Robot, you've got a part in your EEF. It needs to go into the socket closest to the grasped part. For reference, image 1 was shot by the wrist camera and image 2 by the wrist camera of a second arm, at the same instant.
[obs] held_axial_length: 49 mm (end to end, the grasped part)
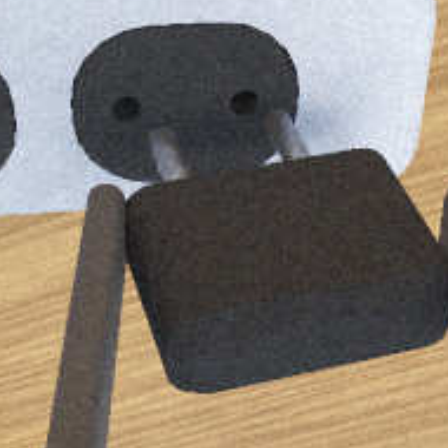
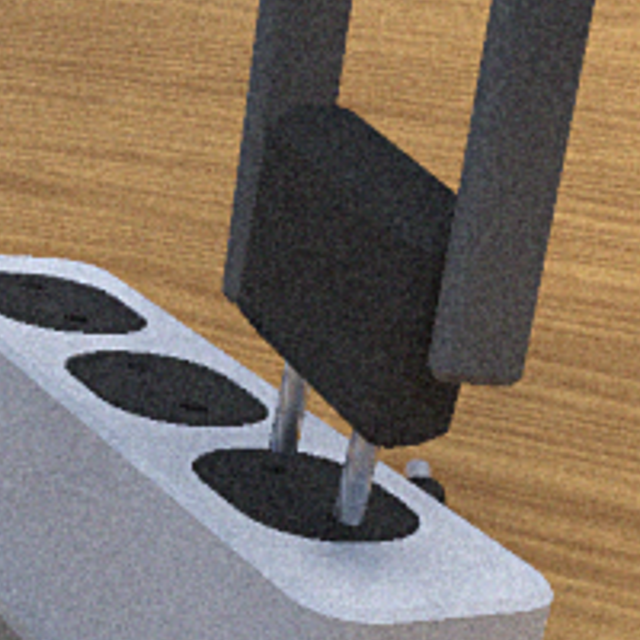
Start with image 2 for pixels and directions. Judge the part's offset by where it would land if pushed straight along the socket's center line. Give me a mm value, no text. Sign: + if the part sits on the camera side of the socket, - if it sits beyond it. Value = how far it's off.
5.1
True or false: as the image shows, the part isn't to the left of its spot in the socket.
True
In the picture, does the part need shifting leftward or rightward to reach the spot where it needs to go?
It needs shifting leftward.
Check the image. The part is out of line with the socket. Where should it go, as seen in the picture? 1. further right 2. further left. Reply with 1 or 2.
2
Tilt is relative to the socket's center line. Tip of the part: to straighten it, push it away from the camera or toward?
Toward
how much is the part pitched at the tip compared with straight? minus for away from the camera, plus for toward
-10°
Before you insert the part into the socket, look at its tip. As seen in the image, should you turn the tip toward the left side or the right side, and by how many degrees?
The right side, 2 degrees
